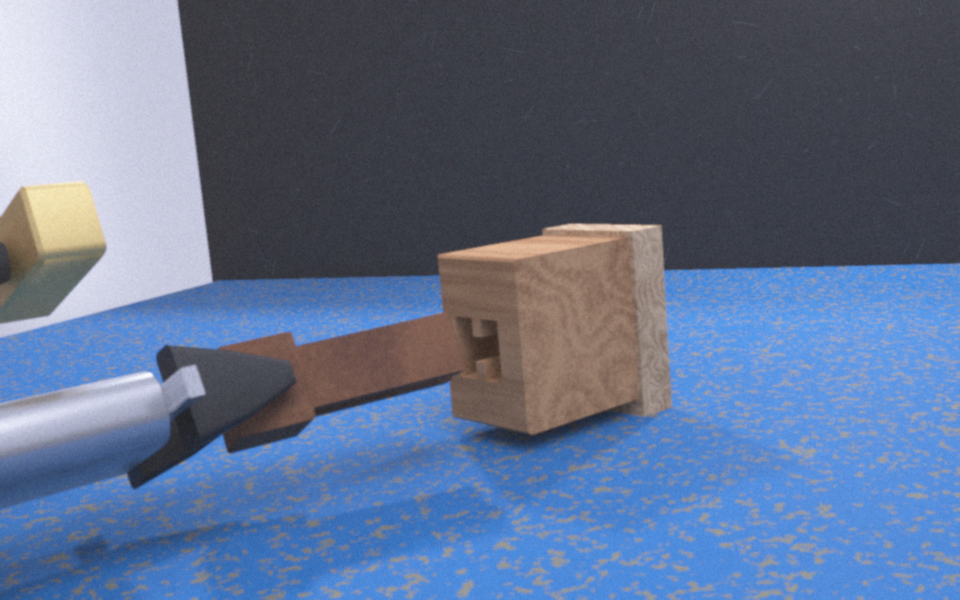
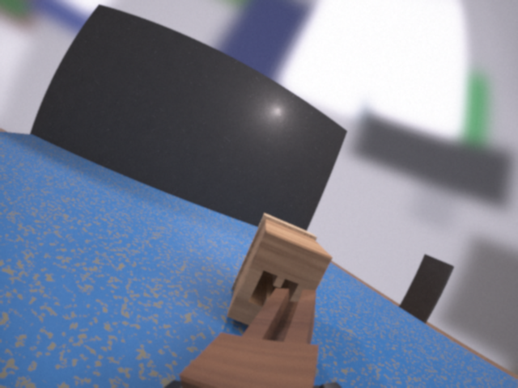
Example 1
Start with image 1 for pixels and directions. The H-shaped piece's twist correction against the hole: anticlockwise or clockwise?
The twist correction is clockwise.

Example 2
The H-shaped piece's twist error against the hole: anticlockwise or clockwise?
The twist error is anticlockwise.

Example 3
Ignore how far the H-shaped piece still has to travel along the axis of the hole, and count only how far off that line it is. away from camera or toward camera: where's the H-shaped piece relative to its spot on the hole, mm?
toward camera, 13 mm

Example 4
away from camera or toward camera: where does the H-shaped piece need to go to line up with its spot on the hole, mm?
away from camera, 13 mm

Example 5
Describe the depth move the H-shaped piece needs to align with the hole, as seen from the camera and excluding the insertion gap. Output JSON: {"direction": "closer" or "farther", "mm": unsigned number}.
{"direction": "farther", "mm": 13}

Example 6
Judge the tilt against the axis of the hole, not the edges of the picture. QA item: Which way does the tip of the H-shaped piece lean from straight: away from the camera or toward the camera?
The tip leans 16° toward the camera.

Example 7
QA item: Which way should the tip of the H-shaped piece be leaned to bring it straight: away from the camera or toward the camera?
The tip should be leaned 16° away from the camera.

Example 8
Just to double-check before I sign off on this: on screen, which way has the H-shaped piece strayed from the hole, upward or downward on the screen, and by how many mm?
Upward, 4 mm

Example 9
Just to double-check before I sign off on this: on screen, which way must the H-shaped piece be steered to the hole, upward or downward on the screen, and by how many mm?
Downward, 4 mm

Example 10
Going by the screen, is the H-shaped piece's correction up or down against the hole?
The correction is down on the screen.
